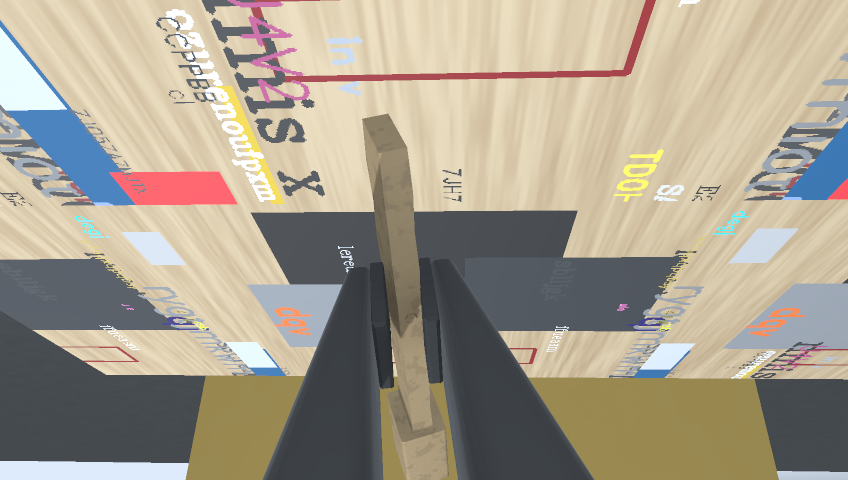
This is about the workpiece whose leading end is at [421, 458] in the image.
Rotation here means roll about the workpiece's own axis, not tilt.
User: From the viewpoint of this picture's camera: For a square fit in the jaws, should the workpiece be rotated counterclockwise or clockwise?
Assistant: clockwise

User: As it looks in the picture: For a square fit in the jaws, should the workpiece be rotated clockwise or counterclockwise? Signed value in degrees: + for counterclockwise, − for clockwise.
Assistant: -12

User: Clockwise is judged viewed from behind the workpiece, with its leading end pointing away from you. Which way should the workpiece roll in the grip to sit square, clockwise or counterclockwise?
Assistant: clockwise
